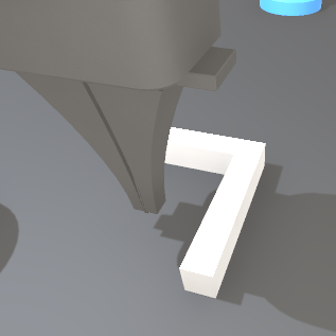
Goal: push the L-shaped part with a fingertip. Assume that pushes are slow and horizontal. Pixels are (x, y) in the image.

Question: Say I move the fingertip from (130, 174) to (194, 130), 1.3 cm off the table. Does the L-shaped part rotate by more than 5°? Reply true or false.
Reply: true
